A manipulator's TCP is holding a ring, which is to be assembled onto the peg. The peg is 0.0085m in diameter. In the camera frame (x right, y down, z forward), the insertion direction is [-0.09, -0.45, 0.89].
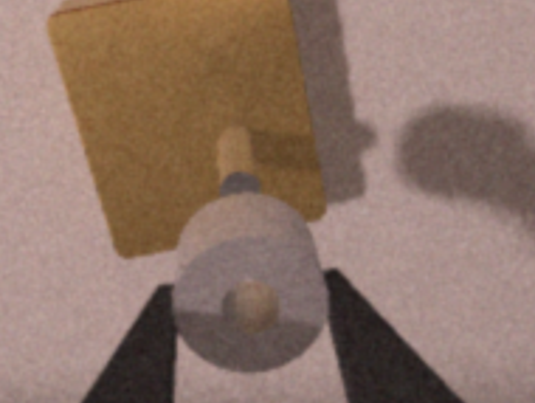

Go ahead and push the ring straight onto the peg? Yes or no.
Yes. It's lined up and straight, so push it straight on.
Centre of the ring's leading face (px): [246, 257]
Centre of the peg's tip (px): [240, 190]
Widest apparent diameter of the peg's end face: 41 px
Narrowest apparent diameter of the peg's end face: 39 px
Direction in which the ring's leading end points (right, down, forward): [-0.10, -0.45, 0.89]
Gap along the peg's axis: 31.4 mm
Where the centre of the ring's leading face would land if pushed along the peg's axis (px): [240, 191]
